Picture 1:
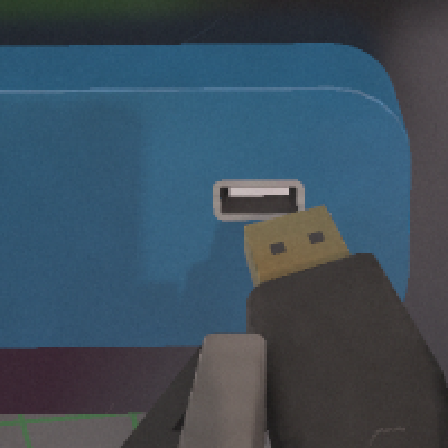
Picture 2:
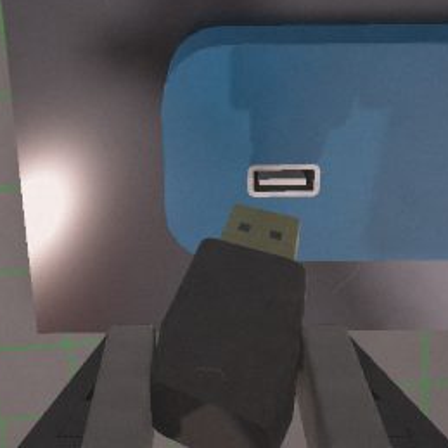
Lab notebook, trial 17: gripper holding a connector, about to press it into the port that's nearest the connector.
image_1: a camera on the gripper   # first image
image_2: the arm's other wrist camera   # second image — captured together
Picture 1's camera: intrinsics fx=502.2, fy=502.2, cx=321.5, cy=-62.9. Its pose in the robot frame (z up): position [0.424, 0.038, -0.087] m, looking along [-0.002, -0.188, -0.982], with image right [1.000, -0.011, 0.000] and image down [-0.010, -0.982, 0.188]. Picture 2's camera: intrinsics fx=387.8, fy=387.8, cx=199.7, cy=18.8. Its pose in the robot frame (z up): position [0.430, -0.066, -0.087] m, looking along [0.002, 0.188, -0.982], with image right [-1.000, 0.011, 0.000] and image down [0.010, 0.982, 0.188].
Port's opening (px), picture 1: (258, 200)
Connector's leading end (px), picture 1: (285, 227)
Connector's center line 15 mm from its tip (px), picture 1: (321, 318)
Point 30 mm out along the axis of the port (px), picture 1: (222, 407)
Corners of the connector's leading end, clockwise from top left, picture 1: (243, 224), (324, 203), (324, 230), (244, 252)
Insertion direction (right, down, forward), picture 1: [0.00, -0.19, 0.98]
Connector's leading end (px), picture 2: (266, 220)
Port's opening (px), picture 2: (283, 180)
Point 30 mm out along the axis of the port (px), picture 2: (333, 321)
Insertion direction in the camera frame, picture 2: [0.00, -0.19, 0.98]
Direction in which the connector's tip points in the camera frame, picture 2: [0.35, -0.19, 0.92]
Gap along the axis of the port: 9 mm
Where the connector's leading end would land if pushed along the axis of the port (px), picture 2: (259, 191)
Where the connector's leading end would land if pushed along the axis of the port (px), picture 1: (289, 186)
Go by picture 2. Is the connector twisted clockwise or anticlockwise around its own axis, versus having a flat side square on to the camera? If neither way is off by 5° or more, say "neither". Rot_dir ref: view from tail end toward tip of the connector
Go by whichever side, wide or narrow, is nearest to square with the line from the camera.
Anticlockwise
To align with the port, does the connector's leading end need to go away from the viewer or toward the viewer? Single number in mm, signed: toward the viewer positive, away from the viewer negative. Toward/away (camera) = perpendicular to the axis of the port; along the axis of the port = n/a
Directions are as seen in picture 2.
1
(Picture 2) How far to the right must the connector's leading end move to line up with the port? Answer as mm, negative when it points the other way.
5
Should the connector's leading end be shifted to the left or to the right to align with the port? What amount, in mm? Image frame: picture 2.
5 mm right
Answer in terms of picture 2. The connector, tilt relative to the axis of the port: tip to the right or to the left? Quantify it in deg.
19° right
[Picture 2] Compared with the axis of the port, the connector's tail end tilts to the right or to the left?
Left
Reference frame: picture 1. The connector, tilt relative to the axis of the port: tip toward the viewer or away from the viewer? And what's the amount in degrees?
3° away
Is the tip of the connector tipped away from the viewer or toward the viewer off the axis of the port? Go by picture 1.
Away
